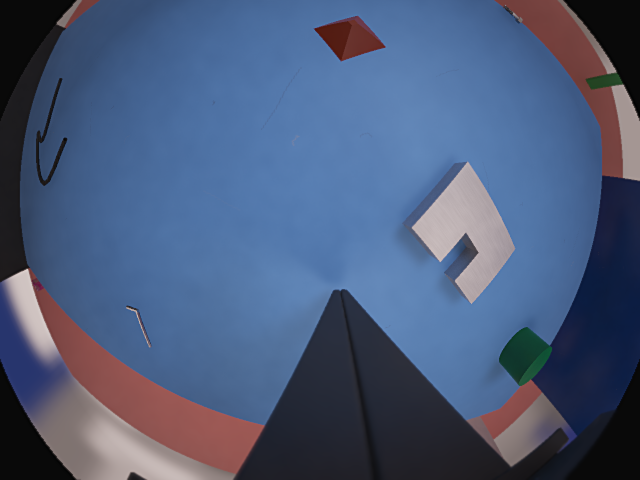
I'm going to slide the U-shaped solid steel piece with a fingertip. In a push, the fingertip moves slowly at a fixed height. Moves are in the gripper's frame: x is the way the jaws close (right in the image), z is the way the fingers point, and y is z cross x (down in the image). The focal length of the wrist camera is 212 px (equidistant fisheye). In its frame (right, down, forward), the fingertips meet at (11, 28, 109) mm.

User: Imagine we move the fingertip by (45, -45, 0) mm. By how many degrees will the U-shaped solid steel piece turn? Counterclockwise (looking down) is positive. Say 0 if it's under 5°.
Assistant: -17

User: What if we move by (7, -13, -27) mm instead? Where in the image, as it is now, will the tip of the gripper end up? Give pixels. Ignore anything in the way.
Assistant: (364, 295)

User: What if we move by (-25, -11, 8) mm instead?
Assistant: (293, 267)
